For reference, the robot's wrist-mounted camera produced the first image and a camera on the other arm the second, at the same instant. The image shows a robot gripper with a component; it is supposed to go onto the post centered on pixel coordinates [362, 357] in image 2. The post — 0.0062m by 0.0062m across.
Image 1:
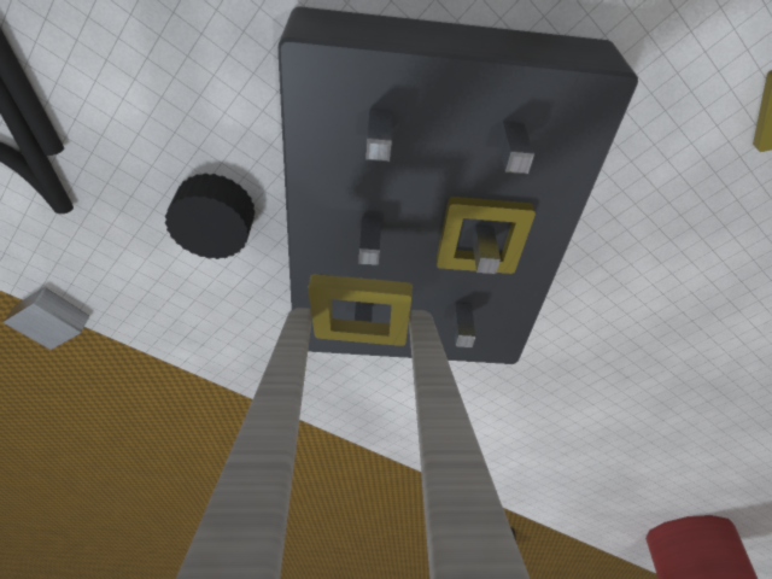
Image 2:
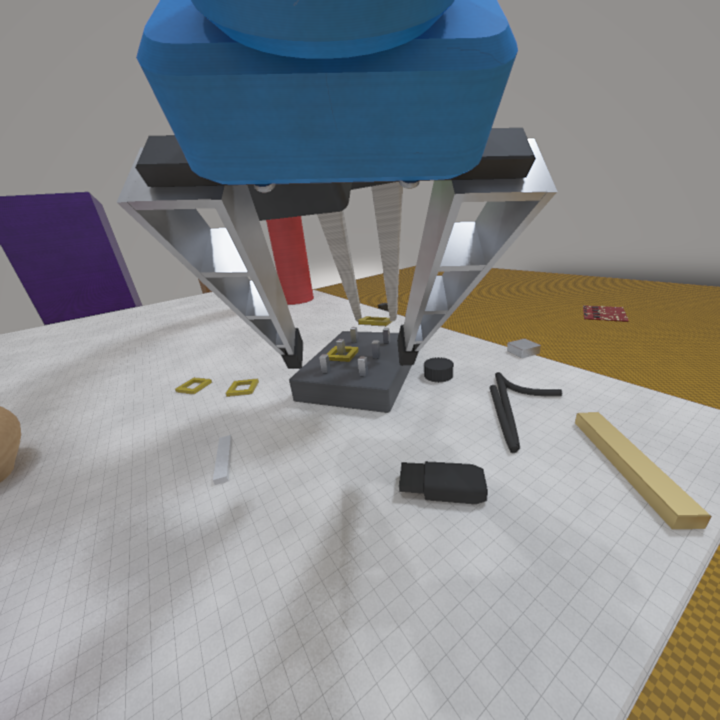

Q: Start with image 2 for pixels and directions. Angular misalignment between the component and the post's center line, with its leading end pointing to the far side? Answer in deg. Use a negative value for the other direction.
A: -8
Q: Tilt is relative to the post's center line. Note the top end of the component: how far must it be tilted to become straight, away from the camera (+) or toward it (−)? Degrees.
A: -8°
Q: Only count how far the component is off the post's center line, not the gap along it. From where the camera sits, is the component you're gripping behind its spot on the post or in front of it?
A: Behind
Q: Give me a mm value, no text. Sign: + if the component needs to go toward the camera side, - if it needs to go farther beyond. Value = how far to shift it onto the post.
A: 36.7
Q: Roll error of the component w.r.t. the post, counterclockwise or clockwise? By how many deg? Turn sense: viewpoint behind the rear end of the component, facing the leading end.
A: Counterclockwise, 3 deg
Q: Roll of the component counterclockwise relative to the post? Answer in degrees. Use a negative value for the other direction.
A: 3
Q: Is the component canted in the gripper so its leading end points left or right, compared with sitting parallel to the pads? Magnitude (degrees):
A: Hard to tell from this view: somewhere between 43 deg left and 9 deg right. I'd look again from closer, or from another side.
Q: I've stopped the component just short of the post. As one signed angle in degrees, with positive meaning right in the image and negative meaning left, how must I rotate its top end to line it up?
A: -7°
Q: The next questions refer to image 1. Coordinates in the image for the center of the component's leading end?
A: [361, 305]
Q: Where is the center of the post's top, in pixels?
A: [378, 151]
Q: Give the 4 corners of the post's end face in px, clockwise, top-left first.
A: [370, 143], [388, 144], [386, 160], [369, 158]
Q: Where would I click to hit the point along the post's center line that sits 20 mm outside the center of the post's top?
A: [376, 197]
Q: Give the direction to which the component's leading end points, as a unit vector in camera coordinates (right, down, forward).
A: [0.07, -0.81, 0.58]
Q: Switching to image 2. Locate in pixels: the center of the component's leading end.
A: [375, 323]
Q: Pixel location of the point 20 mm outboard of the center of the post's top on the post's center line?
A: [359, 336]
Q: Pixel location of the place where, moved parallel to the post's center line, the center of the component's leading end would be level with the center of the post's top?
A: [377, 340]
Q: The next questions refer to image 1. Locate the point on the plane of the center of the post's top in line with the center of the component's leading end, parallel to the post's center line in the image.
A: [364, 263]
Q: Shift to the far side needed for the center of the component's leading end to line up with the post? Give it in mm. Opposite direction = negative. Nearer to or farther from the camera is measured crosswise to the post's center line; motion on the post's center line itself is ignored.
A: -39.7
